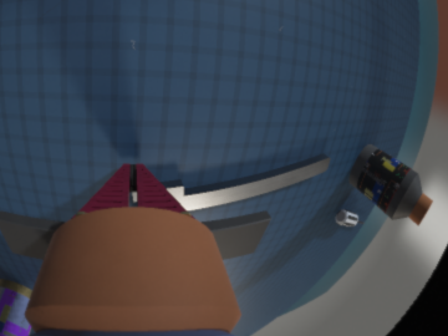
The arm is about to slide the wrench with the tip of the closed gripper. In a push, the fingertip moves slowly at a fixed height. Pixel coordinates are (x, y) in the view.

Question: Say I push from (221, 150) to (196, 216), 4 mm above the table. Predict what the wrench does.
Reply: It slides, and turns counterclockwise by about 20° (seen from above).
